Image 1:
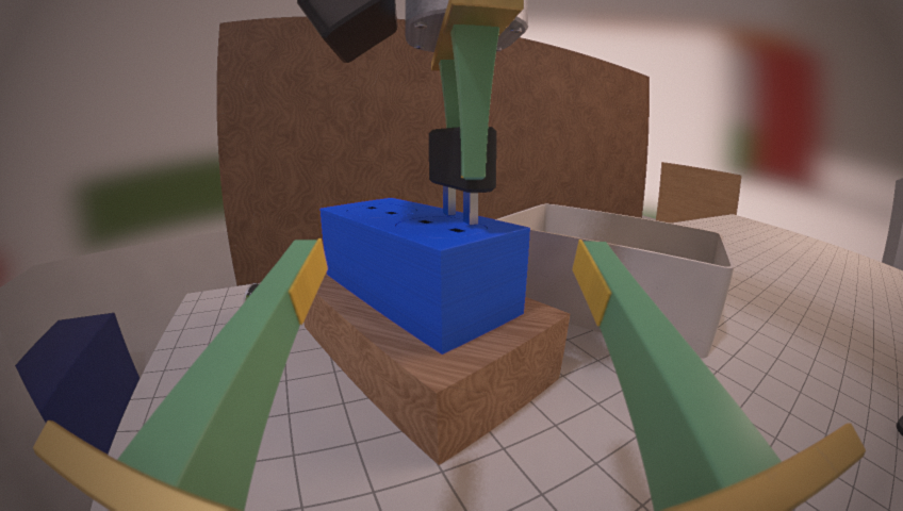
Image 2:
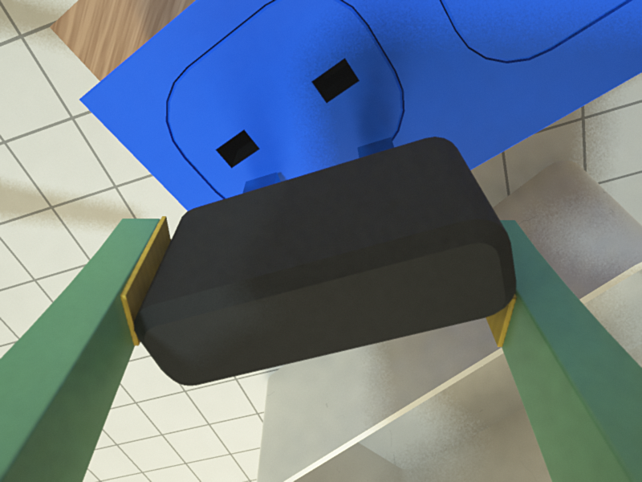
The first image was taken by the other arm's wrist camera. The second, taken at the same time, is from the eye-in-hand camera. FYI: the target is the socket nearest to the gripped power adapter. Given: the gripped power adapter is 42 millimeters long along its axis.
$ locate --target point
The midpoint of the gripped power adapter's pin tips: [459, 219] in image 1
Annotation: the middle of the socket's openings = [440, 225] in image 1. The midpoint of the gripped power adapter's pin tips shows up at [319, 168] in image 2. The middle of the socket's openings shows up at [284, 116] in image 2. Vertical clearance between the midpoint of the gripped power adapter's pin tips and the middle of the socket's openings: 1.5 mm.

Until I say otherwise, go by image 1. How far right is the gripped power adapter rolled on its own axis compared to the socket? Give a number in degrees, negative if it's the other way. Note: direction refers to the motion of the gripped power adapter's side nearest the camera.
-17
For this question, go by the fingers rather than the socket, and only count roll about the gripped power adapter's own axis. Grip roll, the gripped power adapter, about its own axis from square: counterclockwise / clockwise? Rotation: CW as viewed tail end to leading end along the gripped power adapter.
Counterclockwise
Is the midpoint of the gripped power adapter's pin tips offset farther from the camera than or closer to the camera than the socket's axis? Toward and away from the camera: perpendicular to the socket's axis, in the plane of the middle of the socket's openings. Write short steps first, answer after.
Image 1: leading end at [459, 219], socket at [440, 225]
Image 2: leading end at [319, 168], socket at [284, 116]
Let g be the gap along the axis, d the offset away from image 1's camera, and s the offset to the right in image 1
s ≈ 8.6 mm
In image 1 it looks 3.1 mm out along the axis: 0.97 g + 0.23 d - 0.01 s = 3.1
In image 2 it looks 8.1 mm across the axis (right is positive): 1.0 d + 0.09 s = 8.1
Solving: g = 1.5 mm, d = 7.3 mm
Answer: Farther
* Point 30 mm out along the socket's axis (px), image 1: [439, 158]
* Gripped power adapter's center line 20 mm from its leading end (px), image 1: [459, 176]
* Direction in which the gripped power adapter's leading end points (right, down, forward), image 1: [0.00, 0.95, 0.31]
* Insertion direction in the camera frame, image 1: [0.00, 0.95, 0.31]
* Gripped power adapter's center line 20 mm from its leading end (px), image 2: [319, 223]
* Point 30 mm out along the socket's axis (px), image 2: [271, 196]
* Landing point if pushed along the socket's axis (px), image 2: [319, 164]
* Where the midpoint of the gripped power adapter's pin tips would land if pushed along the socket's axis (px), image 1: [459, 222]
